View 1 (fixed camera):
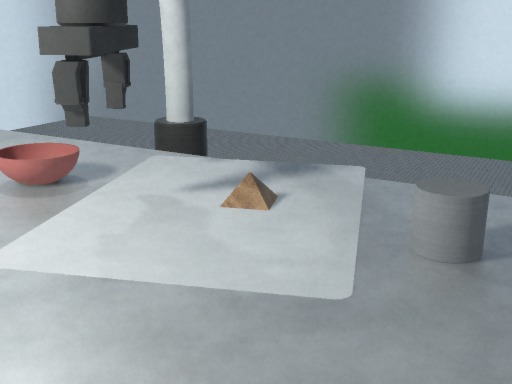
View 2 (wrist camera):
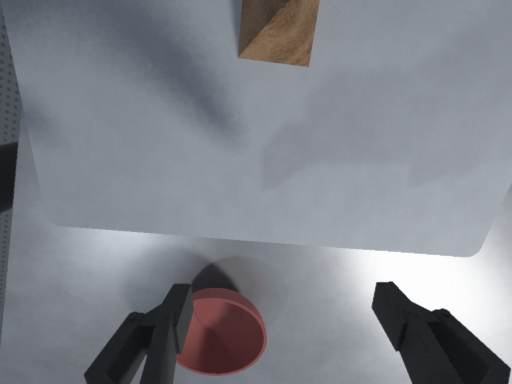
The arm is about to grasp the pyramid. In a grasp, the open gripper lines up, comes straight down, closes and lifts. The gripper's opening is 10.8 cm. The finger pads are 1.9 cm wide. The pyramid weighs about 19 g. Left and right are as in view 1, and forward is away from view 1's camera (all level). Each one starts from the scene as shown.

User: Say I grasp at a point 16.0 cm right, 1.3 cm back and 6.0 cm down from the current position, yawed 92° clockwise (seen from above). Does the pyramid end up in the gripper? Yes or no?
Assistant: No

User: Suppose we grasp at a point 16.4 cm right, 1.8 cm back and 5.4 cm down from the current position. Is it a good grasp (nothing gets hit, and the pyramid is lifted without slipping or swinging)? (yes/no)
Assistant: no

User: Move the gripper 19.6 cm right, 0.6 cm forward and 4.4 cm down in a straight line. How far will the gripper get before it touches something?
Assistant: All the way
